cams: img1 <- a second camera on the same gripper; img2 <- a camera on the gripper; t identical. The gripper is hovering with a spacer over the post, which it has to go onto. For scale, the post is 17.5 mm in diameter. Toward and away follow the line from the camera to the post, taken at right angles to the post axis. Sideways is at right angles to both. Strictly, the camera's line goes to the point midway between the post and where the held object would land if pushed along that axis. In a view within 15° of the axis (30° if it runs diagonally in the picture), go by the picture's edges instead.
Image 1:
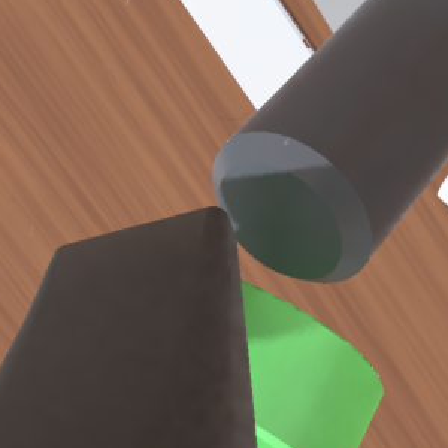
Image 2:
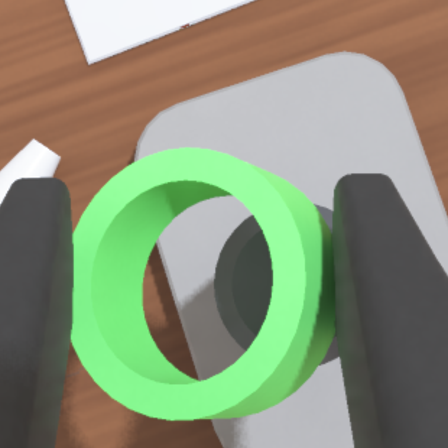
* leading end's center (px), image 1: (261, 334)
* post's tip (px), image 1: (279, 222)
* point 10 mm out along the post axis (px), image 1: (220, 288)
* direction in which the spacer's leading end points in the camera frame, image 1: [0.45, -0.82, 0.36]
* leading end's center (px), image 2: (225, 289)
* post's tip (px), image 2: (296, 284)
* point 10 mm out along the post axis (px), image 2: (296, 283)
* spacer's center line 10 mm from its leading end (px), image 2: (181, 280)
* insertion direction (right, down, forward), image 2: [0.04, 0.18, 0.98]
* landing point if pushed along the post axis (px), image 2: (229, 289)
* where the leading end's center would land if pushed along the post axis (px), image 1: (304, 281)
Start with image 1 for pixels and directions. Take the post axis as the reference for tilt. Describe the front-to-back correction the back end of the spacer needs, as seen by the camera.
Leaning toward the camera
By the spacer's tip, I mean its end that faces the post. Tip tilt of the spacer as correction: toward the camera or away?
As correction, the tip should be tilted 17.5° away from the camera.
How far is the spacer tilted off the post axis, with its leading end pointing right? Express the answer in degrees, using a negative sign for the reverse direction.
-12.0
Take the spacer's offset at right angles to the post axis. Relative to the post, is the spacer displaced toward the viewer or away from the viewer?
Away from the viewer
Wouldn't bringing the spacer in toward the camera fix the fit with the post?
Yes
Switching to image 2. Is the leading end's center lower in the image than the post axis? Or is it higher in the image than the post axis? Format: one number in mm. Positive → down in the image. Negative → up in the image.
0.5
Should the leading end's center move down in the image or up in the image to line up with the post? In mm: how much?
0.5 mm up
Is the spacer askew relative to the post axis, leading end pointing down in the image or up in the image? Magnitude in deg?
4.0° down
